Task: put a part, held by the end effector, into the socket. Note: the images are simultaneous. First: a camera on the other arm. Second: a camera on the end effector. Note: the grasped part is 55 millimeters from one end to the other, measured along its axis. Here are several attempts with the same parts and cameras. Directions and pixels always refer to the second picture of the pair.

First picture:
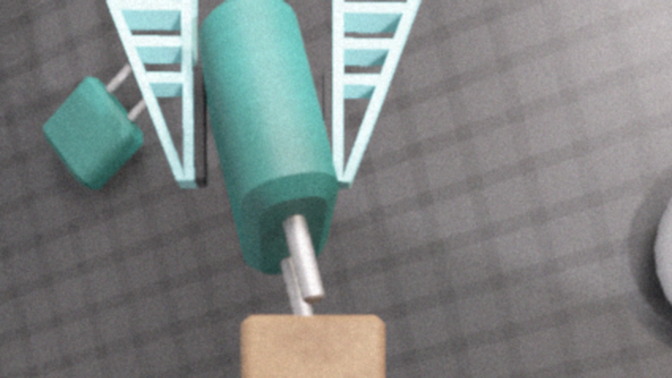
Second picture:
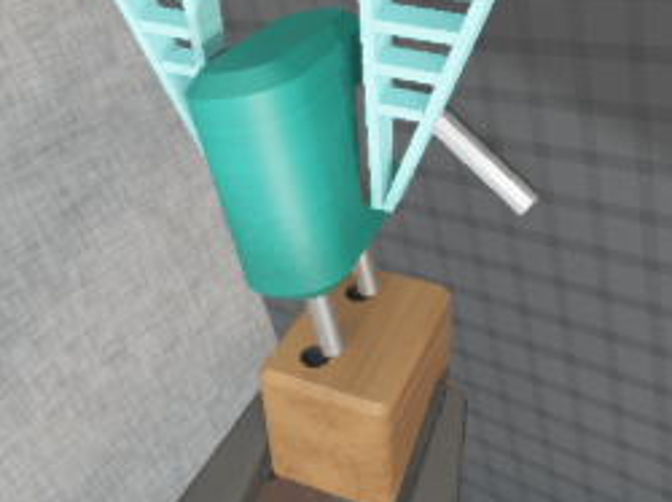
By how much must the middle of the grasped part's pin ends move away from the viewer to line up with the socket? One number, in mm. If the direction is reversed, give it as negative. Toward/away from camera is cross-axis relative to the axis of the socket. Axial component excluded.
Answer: 3
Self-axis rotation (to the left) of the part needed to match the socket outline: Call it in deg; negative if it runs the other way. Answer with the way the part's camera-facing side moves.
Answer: 5
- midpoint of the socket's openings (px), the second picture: (338, 322)
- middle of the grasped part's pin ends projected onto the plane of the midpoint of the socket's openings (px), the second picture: (353, 330)

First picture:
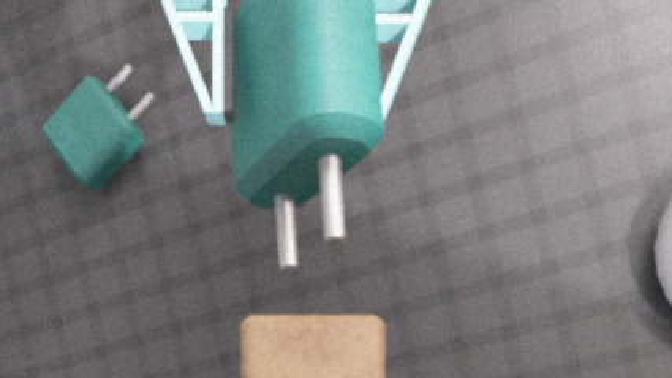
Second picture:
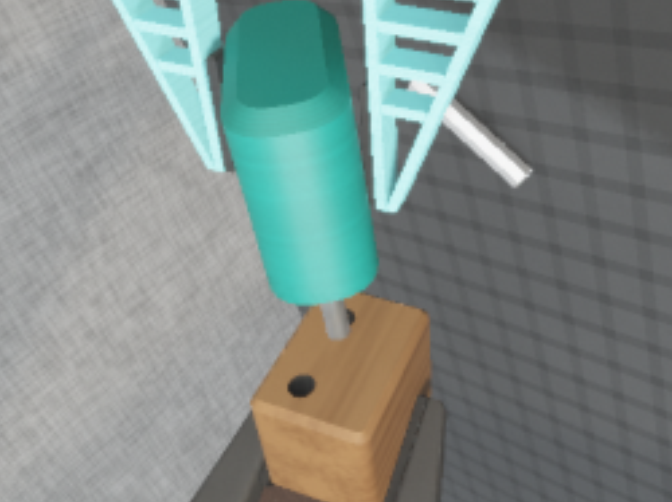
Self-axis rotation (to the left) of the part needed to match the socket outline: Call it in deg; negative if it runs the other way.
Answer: 30
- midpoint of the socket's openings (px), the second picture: (322, 350)
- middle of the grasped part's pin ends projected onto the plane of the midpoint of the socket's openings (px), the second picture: (342, 349)

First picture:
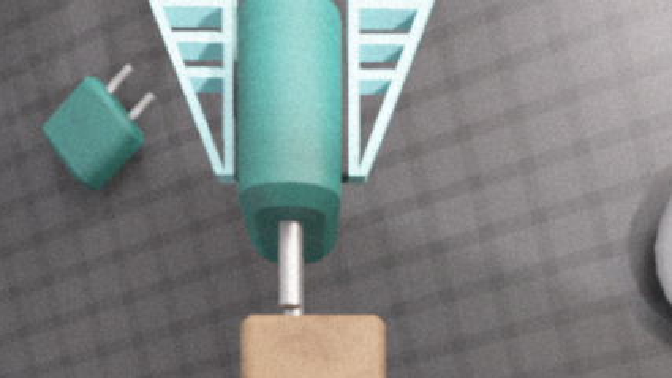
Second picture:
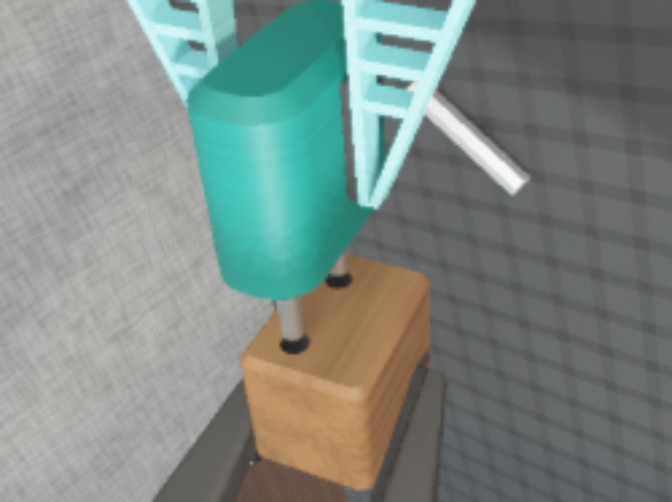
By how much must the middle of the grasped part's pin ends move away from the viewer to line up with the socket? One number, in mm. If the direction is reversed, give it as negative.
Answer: 0
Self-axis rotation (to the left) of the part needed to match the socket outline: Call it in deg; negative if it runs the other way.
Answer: 0
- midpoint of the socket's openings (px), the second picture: (318, 309)
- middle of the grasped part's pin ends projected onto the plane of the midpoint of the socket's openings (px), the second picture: (318, 309)
